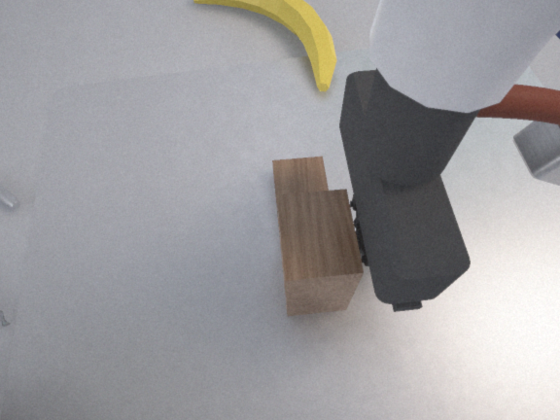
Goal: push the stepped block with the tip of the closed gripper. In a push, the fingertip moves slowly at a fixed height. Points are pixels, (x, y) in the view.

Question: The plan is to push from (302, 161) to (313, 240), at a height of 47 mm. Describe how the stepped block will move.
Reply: It slides along with almost no turn.

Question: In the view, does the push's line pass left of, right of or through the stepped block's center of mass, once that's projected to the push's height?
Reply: Through it

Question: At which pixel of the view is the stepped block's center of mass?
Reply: (311, 243)
